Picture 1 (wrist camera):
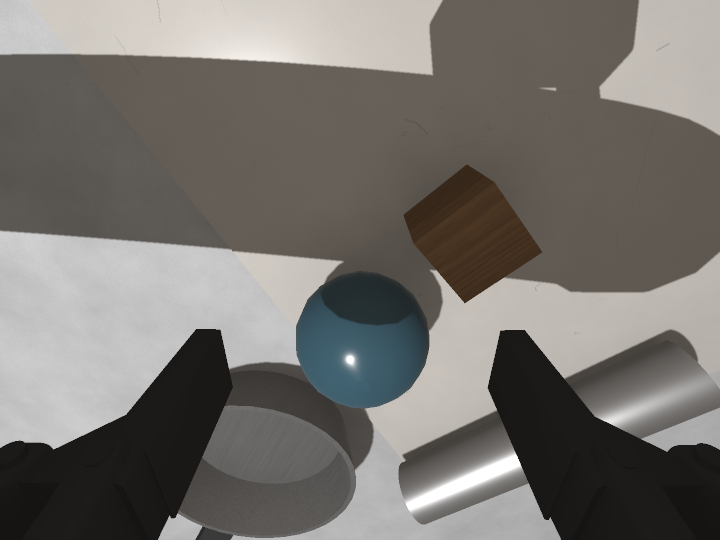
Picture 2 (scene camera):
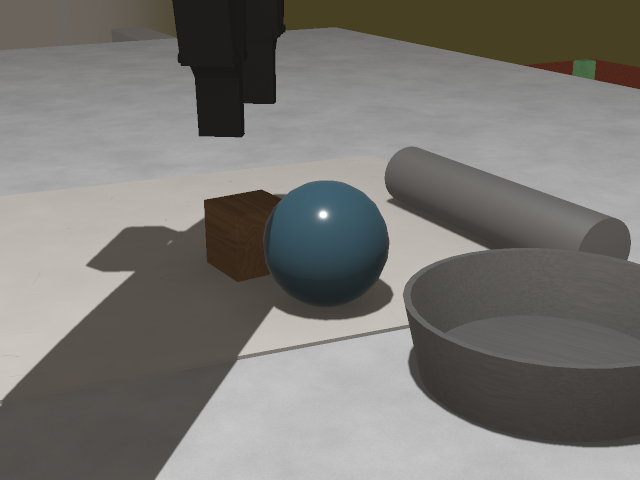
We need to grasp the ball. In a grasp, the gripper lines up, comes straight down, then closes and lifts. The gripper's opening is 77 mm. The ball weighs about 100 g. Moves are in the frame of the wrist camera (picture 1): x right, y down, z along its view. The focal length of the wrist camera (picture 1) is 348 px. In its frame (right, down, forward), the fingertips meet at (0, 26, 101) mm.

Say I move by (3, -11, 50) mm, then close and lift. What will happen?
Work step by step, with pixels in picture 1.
Open fingertips: (279, 305) and (457, 305)
Their height above the table: 54 mm
Way in: clear.
The fingers overlap it by 7 mm from their tips.
They meet a corner or a slope.
That's too steep for friction to hold.
Answer: It slips out as the fingers close.
